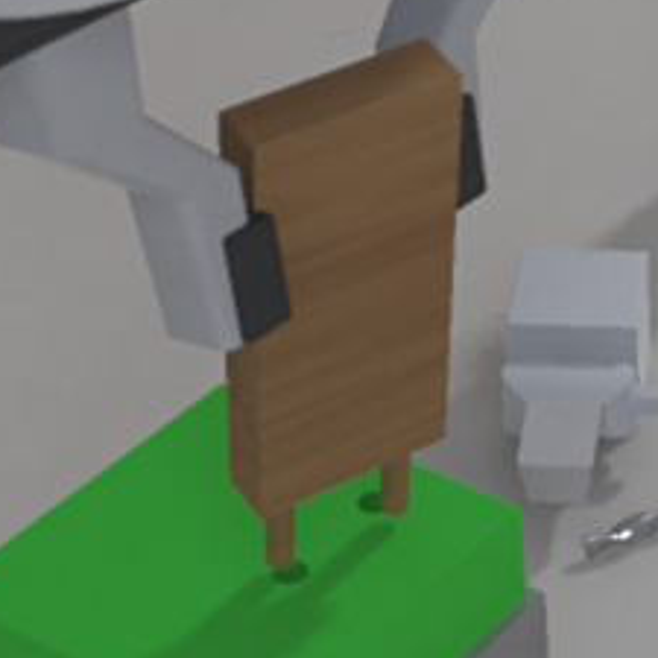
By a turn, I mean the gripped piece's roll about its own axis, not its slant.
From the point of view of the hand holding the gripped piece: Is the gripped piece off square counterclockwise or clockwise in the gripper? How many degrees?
18 degrees clockwise
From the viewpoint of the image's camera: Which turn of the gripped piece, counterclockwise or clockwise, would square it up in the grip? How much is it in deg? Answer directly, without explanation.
18 degrees counterclockwise
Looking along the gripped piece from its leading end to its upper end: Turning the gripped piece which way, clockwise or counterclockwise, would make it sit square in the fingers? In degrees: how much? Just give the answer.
18 degrees clockwise
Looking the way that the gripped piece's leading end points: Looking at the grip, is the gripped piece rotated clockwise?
Yes
